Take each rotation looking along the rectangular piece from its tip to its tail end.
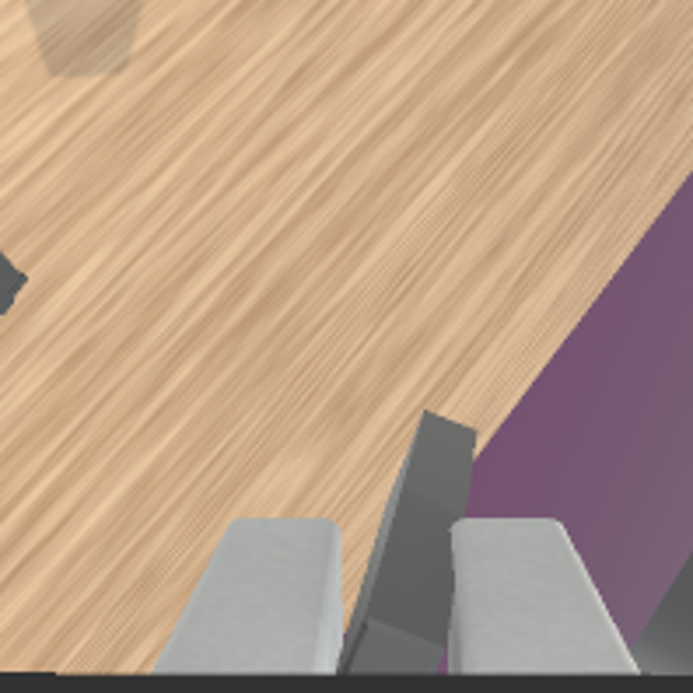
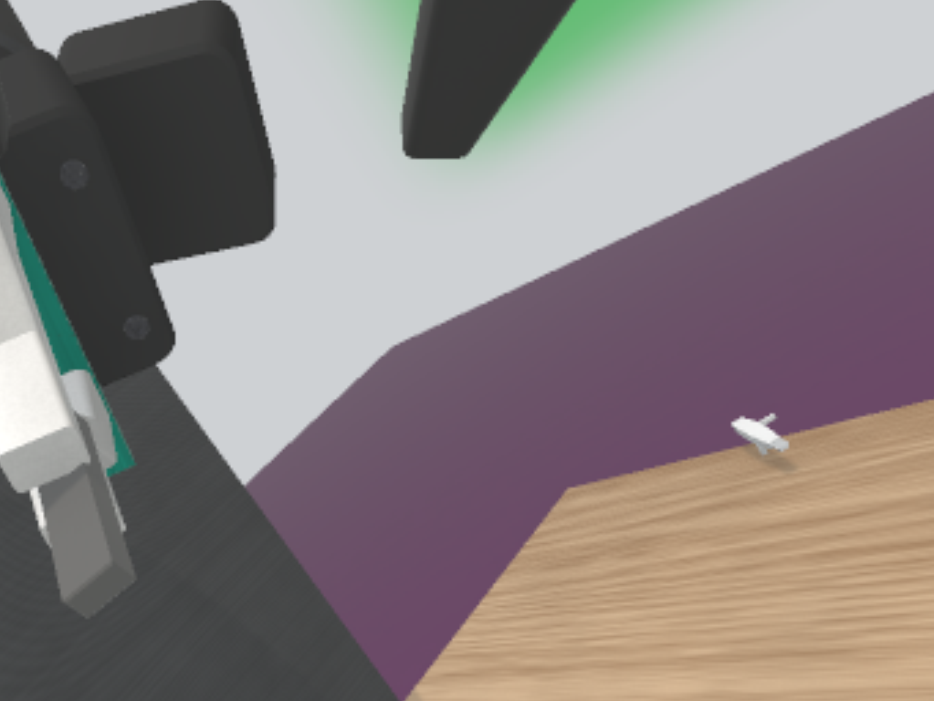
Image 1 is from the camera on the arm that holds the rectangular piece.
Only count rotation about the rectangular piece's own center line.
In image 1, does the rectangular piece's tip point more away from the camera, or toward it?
away
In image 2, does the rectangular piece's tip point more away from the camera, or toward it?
toward
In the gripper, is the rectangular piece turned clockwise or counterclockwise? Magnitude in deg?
21° counterclockwise
